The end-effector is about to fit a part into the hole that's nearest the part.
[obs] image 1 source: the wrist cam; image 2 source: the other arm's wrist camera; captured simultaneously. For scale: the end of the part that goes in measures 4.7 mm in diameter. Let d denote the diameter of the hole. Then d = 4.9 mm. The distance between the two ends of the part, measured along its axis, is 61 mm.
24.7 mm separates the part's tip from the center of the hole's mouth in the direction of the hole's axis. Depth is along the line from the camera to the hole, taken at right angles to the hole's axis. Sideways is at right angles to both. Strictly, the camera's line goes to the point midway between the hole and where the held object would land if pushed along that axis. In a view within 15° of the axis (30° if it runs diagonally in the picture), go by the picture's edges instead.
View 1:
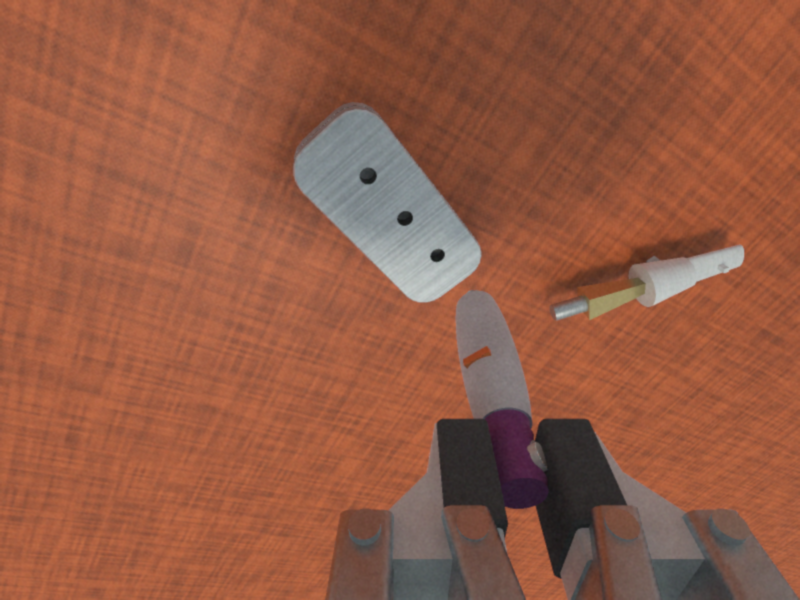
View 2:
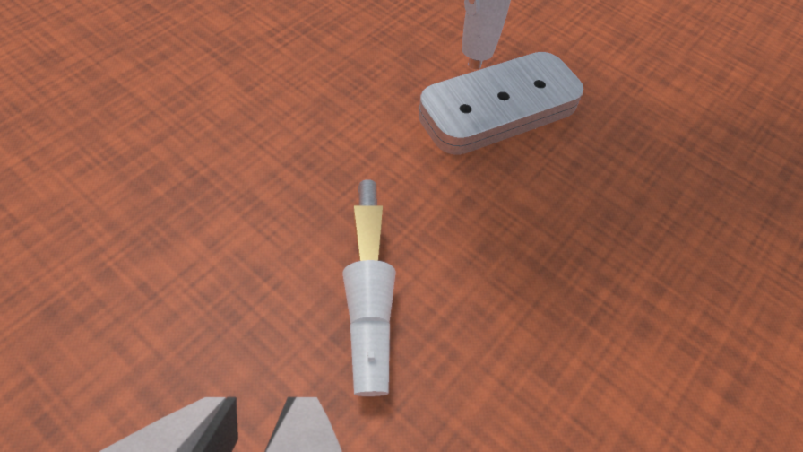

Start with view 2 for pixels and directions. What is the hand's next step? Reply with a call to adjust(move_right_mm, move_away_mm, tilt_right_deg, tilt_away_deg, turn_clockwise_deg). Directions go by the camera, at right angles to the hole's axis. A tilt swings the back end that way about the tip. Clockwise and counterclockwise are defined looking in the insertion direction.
adjust(0.2, 4.2, 0, -10, 0)

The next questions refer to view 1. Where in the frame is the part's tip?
(473, 296)

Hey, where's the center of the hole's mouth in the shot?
(437, 255)

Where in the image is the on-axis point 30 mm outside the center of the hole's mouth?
(464, 307)

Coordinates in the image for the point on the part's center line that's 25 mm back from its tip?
(487, 354)

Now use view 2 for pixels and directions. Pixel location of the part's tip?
(474, 65)

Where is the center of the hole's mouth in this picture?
(465, 108)

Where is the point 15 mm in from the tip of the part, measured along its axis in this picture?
(483, 25)

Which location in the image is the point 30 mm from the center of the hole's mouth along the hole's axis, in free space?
(479, 45)

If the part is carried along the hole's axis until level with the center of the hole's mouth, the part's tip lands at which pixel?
(463, 116)

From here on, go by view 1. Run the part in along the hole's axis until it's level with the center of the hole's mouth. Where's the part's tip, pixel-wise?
(450, 255)
